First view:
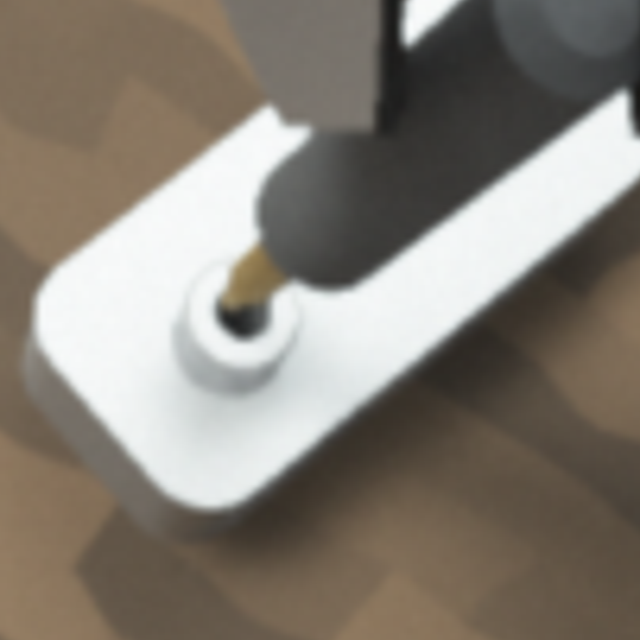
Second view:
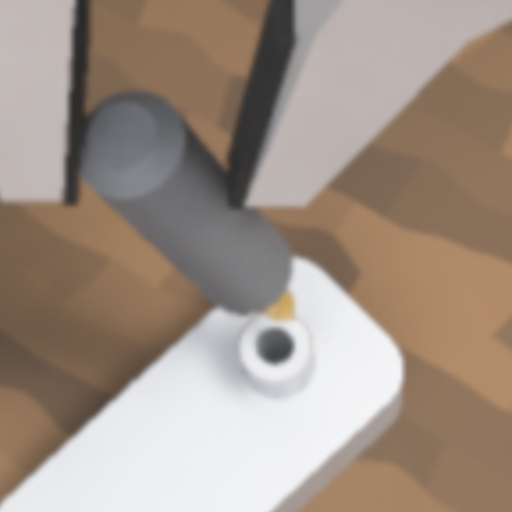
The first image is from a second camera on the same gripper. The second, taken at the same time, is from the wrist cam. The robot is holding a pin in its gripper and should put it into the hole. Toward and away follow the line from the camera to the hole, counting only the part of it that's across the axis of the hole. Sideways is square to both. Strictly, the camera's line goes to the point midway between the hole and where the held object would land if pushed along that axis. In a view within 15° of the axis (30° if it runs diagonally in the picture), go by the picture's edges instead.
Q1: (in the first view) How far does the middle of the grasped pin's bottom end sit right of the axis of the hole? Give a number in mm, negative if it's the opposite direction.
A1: -1.6

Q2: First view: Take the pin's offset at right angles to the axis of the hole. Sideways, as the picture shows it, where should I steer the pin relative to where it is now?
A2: Further right

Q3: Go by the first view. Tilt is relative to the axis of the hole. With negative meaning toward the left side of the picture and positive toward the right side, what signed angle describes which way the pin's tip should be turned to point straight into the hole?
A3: +10°

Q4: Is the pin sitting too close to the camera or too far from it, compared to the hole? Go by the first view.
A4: Too close

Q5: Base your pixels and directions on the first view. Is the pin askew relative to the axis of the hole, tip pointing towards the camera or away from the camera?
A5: Towards

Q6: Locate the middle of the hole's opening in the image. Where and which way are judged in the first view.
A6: (243, 312)

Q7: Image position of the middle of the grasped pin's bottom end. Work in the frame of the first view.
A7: (225, 302)

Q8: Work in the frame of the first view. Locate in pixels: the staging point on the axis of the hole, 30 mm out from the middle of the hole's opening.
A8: (310, 186)

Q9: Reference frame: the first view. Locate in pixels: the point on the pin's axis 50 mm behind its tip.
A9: (506, 71)

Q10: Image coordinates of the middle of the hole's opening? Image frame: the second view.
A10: (275, 346)

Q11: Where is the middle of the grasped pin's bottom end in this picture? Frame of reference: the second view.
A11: (291, 318)

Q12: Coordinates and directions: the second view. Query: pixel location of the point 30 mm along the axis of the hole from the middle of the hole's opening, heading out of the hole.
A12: (259, 270)

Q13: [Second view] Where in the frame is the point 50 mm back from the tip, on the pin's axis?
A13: (161, 178)

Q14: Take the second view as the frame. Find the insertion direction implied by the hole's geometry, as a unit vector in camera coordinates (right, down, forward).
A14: [0.16, 0.16, 0.97]

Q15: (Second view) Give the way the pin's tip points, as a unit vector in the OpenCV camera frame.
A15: [0.36, 0.15, 0.92]

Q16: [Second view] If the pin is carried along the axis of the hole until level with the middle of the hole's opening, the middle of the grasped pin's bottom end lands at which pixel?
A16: (294, 334)

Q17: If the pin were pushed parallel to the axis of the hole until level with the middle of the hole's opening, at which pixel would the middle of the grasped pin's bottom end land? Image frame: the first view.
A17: (212, 327)

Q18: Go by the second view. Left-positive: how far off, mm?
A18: -2.6 mm
